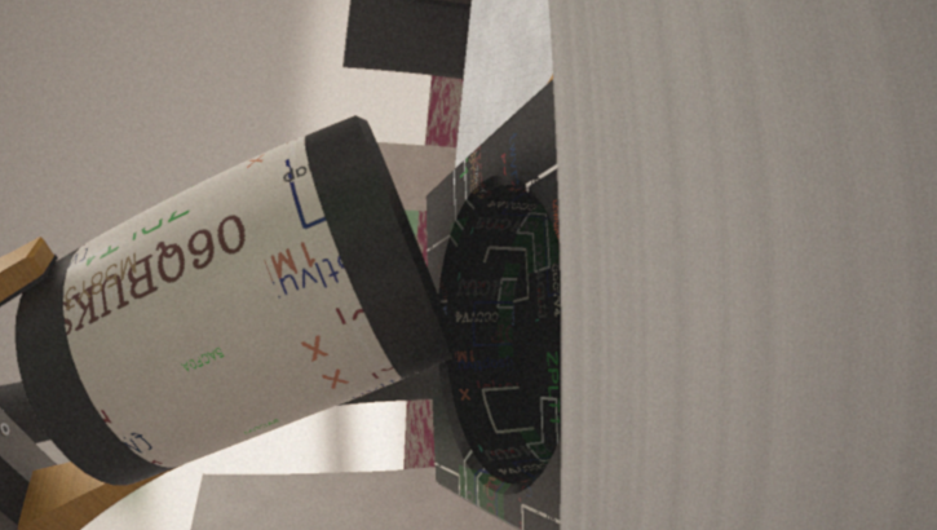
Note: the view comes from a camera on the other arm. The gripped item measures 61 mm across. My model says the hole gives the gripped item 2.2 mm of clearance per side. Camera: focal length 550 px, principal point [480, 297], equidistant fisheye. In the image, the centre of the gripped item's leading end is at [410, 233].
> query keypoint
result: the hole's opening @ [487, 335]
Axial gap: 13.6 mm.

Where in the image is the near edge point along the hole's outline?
[567, 353]

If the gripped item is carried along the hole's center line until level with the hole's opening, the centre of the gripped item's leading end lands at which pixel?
[464, 236]

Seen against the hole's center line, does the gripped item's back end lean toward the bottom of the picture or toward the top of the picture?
Down

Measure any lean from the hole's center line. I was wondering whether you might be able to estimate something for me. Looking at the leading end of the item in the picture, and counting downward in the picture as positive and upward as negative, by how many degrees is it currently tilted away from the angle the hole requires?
-23°

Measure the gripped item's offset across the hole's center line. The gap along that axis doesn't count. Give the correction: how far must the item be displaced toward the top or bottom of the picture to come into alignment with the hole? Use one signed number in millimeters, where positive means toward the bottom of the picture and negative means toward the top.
+22.5 mm

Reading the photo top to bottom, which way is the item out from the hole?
Toward the top

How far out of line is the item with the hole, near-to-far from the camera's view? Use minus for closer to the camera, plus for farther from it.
+14.7 mm

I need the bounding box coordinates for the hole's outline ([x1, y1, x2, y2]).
[439, 184, 567, 485]

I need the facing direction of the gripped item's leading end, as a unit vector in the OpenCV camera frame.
[0.92, -0.38, 0.10]

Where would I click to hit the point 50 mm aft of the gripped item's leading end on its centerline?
[221, 314]

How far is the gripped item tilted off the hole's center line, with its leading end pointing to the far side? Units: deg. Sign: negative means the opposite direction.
-17

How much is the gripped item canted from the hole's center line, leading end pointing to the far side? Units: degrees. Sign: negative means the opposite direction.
-17

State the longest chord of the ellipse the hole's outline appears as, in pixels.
301 px

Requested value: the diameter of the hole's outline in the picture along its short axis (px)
128 px

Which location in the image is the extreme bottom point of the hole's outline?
[484, 477]

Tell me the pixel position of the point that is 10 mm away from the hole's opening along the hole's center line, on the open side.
[444, 335]
